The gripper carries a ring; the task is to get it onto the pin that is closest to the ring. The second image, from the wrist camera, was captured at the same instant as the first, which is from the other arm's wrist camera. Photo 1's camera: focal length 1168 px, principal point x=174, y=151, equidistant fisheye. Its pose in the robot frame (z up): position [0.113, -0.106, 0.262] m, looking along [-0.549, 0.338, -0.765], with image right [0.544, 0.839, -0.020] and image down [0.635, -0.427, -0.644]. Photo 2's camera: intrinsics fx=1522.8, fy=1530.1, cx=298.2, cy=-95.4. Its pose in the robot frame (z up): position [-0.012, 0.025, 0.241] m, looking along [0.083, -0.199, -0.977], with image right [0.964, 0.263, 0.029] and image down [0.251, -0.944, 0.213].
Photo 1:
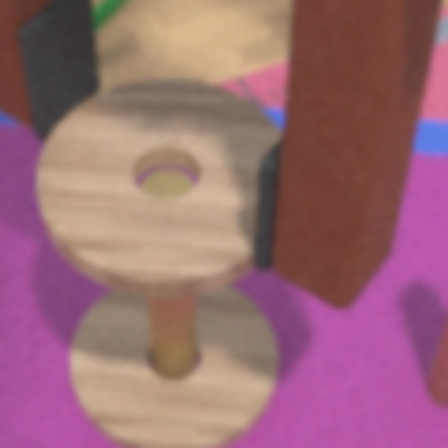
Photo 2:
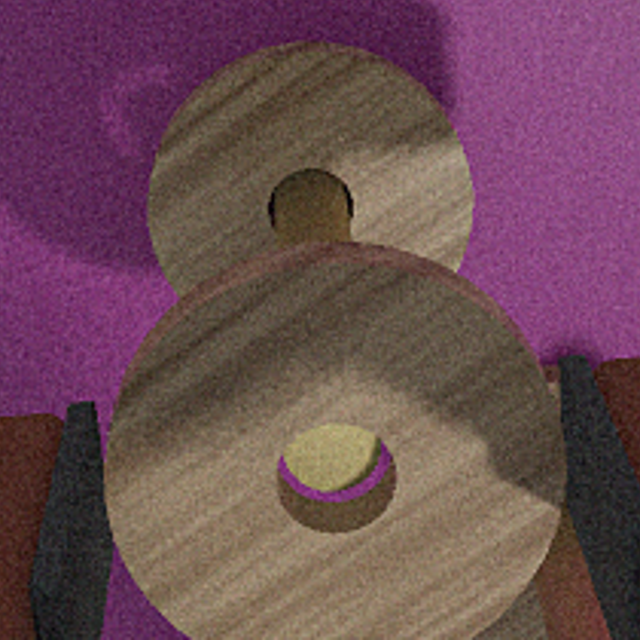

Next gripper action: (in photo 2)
It's lined up and straight, so guide it straight on.
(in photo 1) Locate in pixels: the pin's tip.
x=167, y=190
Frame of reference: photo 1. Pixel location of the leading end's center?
x=167, y=191
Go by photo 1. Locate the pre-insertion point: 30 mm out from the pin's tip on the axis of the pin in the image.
x=161, y=56
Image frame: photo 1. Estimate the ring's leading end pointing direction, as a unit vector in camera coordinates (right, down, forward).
[0.02, 0.64, 0.76]
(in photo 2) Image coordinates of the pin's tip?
x=332, y=447
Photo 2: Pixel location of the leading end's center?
x=333, y=449
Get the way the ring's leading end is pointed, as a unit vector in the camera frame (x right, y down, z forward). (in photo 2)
[-0.03, -0.21, 0.98]
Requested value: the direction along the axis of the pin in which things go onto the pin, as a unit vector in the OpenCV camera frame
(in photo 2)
[-0.03, -0.21, 0.98]
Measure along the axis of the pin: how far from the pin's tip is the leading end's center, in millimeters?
0.2 mm
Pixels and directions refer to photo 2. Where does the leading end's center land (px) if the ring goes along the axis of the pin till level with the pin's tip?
x=333, y=448
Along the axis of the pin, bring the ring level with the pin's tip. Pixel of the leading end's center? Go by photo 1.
x=167, y=191
